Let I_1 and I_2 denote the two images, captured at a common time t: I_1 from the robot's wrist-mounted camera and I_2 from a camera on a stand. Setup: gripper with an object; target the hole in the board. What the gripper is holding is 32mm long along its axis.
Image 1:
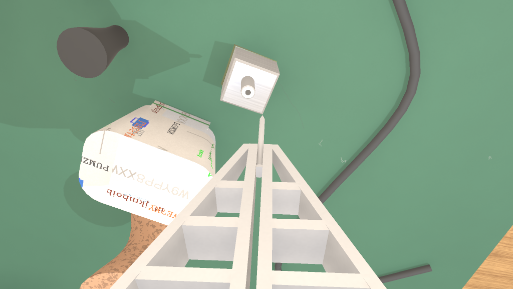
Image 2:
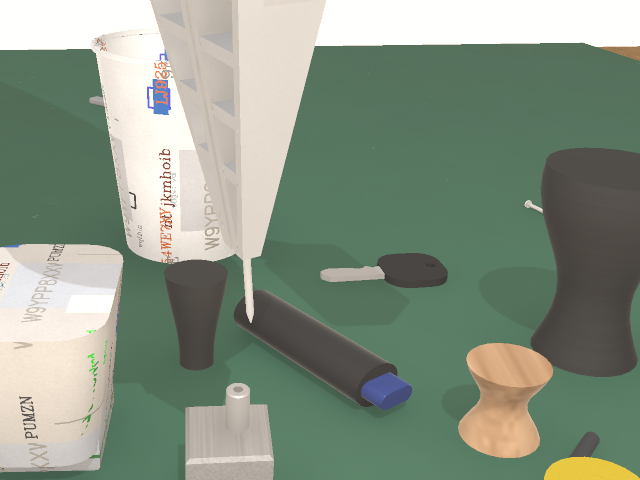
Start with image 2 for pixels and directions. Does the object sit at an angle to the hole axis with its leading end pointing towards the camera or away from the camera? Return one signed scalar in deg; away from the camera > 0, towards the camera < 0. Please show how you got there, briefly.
If it were straight, the object would be seen about 56° from end-on
It's seen about 59° from end-on
Its rear end leans 59 - 56 = 3° away from the camera, so its leading end points towards the camera
Answer: -3
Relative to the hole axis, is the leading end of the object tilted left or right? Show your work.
Leading end at [250, 322]
10 mm back along its center line: [248, 285]
If it were straight, that would be at [251, 286]
The difference has a component of 3.5 px left
At about 4.38 px/mm, that's 3.5 / 4.38 = 0.8 mm
Its rear end leans asin(0.8 / 10) = 5° that way, so its leading end points right
Answer: right
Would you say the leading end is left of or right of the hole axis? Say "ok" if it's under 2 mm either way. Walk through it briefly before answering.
Leading end at [250, 322], hole at [238, 389]
Gap along the axis ≈ 23.0 mm
Pushed straight in, it lands at [248, 400]
Its miss has a component of 10.7 px right
Scale that way ≈ 4.03 px/mm
Offset = 10.7 / 4.03 = 2.7 mm
Answer: right
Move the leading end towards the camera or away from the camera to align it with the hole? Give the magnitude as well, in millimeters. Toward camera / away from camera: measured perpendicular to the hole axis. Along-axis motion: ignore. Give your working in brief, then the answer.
Image 2: leading end at [250, 322], hole at [238, 389]
Image 1: leading end at [262, 115], hole at [248, 92]
Let g be the gap along the axis, d the offset away from image 2's camera, and s the offset to the right in image 2
s ≈ 2.7 mm
In image 2 it looks 15.4 mm out along the axis: 0.79 g + 0.62 d = 15.4
In image 1 it looks 5.0 mm across the axis (right is positive): -0.9 d + 0.43 s = 5.0
Solving: g = 22.8 mm, d = -4.3 mm
Answer: away, 4.3 mm
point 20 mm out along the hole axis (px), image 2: [239, 322]
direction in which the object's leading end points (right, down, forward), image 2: [0.02, 0.90, 0.44]
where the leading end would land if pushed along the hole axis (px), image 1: [259, 91]
